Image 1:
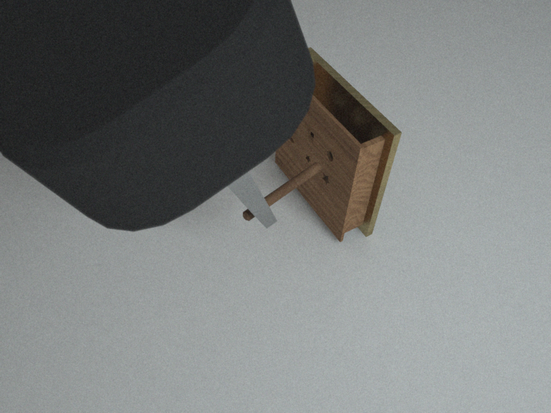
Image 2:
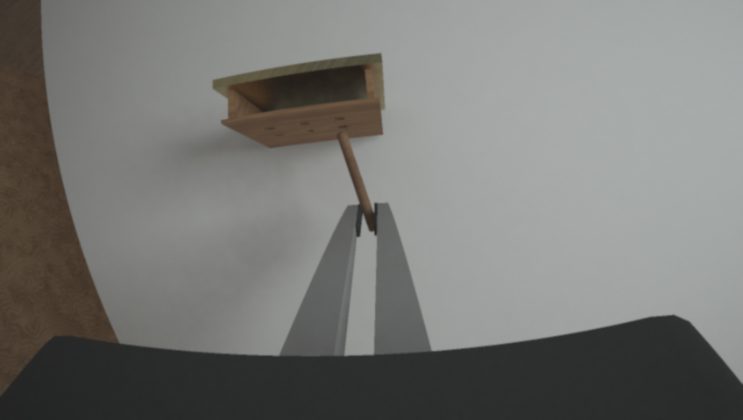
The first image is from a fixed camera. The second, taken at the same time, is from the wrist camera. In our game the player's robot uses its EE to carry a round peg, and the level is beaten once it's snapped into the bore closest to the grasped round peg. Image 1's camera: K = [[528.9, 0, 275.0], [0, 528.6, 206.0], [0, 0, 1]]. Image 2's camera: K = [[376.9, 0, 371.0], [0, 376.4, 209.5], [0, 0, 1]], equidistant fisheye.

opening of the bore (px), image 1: (329, 156)
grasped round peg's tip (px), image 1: (319, 165)
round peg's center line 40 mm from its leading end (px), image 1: (260, 206)
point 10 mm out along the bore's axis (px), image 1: (312, 162)
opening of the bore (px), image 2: (339, 119)
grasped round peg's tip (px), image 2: (341, 132)
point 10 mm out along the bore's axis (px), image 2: (340, 139)
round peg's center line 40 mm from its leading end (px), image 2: (367, 211)
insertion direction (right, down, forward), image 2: [-0.10, -1.00, 0.00]
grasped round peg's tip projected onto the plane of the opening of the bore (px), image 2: (340, 121)
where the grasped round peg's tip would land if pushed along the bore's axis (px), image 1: (328, 161)

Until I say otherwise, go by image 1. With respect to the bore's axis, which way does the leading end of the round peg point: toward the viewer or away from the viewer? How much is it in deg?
away, 9°

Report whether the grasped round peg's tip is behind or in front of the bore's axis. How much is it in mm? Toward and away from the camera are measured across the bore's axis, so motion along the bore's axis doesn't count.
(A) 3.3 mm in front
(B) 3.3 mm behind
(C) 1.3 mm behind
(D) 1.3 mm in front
B

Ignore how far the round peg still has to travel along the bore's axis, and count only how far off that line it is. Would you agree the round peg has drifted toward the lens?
No

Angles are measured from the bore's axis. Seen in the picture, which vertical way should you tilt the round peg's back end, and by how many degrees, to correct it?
Up, 10°

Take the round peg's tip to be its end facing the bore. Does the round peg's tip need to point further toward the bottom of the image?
Yes

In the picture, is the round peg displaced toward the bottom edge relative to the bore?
Yes

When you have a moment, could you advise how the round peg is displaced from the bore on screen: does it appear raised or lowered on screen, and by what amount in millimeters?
Lowered, 2.5 mm

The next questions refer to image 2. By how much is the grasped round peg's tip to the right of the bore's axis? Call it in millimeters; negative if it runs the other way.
0.4
